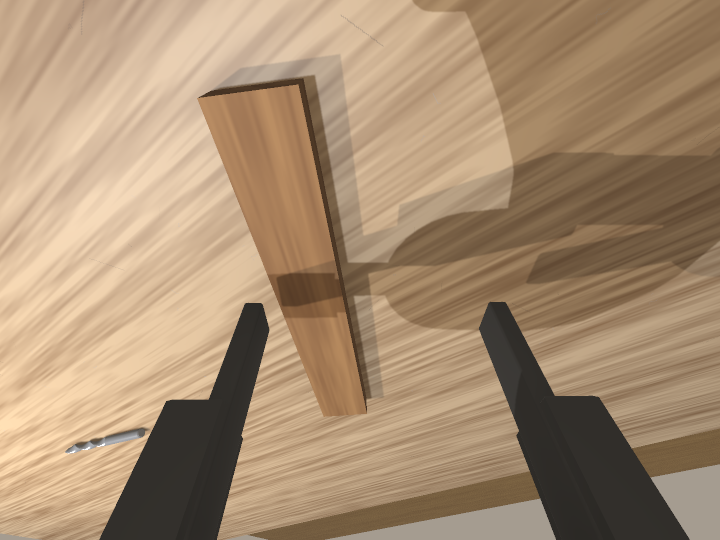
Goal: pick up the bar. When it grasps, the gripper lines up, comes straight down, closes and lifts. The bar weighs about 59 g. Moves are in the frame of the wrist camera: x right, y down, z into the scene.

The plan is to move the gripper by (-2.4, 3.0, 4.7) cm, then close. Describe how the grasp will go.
It's held firmly, and lifts cleanly.

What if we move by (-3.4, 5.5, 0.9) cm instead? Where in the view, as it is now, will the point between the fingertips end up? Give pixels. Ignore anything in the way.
(308, 417)

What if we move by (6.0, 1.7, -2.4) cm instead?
(521, 364)

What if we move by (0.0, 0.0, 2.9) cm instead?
(372, 307)
